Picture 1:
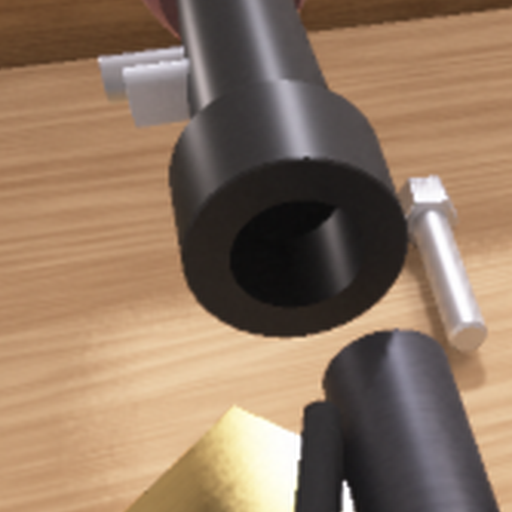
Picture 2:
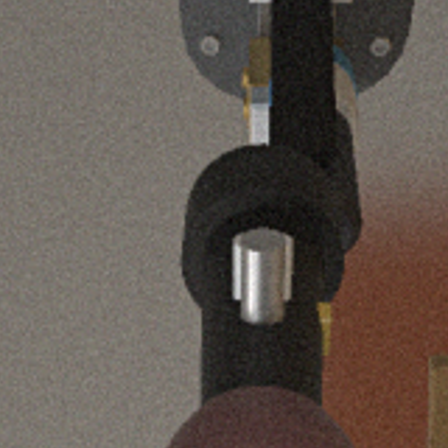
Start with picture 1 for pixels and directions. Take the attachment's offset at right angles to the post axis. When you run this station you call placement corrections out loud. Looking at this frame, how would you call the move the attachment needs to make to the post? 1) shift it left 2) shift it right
2
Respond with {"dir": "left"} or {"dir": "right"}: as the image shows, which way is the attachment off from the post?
{"dir": "left"}
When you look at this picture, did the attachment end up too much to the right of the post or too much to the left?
left
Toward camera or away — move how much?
11.1 mm away from the camera.
